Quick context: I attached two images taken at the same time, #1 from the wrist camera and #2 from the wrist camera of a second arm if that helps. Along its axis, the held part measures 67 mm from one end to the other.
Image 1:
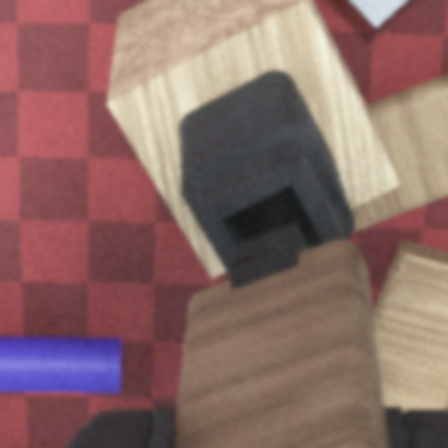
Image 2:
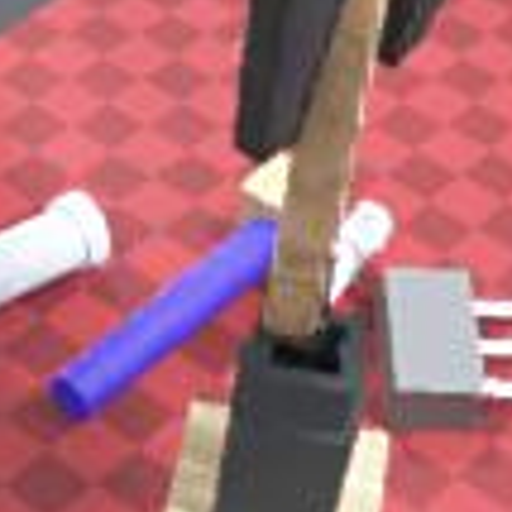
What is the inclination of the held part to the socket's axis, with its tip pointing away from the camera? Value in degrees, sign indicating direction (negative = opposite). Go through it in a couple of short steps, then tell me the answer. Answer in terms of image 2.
If it were straight, the held part would be seen about 46° from end-on
It's seen about 51° from end-on
Its back end leans 51 - 46 = 5° further from the camera, so its tip points nearer to the camera
=> -5
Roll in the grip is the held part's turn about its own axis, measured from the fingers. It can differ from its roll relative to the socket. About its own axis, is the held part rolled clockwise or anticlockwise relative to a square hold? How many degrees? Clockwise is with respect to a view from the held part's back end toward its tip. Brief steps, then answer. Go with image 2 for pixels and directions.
Across its tip, its midline runs from [263, 321] to [321, 333]
Square in the fingers, that would run from [268, 315] to [317, 340]
So it's rolled about 23° anticlockwise
=> anticlockwise, 23 degrees
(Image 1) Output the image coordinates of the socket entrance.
[274, 233]
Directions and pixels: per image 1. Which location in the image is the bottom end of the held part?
[277, 260]
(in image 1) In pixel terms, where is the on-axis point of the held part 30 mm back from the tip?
[277, 389]
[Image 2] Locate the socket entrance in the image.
[309, 345]
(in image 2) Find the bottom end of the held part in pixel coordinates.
[292, 327]
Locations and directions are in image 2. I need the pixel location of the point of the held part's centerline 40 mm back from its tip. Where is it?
[340, 69]
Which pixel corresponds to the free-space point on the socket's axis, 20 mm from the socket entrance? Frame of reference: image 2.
[332, 238]
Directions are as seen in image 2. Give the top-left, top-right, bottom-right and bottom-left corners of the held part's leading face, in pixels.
[268, 303], [326, 315], [316, 351], [258, 340]
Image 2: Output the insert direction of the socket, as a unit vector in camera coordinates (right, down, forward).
[-0.04, 0.56, 0.83]
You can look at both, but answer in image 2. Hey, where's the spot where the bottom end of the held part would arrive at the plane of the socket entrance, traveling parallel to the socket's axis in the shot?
[290, 336]
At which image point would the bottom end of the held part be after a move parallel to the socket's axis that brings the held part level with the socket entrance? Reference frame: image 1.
[276, 254]
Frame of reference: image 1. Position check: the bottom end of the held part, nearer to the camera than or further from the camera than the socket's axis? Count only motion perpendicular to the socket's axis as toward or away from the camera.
further
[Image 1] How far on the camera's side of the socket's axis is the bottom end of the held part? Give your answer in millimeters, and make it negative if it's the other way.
-3.0
